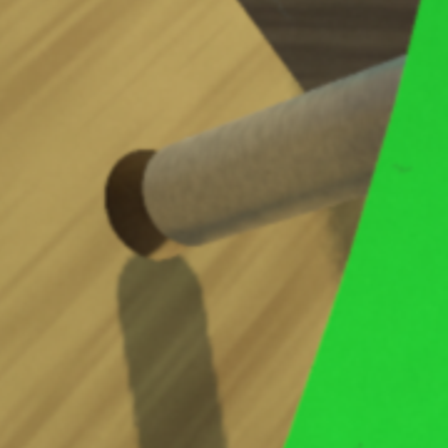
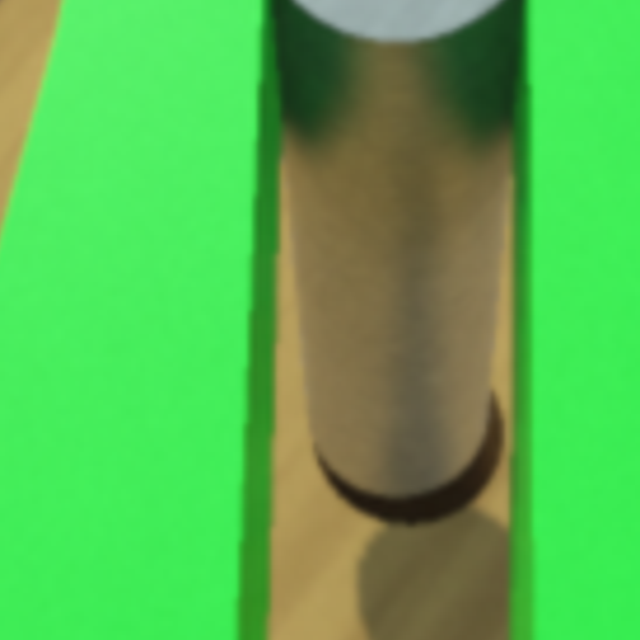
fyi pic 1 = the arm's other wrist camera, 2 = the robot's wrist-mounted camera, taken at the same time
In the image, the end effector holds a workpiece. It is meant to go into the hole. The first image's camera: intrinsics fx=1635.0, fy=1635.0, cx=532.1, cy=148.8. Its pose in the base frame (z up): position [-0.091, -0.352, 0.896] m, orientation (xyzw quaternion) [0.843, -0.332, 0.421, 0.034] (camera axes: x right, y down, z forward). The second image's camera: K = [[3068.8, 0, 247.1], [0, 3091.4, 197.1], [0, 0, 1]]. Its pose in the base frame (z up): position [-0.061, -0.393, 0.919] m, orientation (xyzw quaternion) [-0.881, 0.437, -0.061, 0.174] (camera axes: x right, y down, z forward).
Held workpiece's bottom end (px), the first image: (188, 194)
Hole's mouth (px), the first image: (152, 204)
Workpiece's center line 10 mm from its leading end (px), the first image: (301, 155)
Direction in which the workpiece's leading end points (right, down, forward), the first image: [-0.73, 0.22, 0.64]
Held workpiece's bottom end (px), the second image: (397, 407)
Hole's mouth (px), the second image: (408, 432)
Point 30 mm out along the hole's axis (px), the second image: (412, 87)
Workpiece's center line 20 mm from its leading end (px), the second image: (397, 187)
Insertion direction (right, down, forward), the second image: [0.05, 0.36, 0.93]
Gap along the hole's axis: 4.1 mm
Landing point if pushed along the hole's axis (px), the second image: (397, 442)
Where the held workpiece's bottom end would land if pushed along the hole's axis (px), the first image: (146, 208)
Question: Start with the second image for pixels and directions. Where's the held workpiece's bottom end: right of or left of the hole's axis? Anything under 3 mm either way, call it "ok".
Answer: ok
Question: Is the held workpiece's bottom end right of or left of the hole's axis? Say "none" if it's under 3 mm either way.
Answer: none
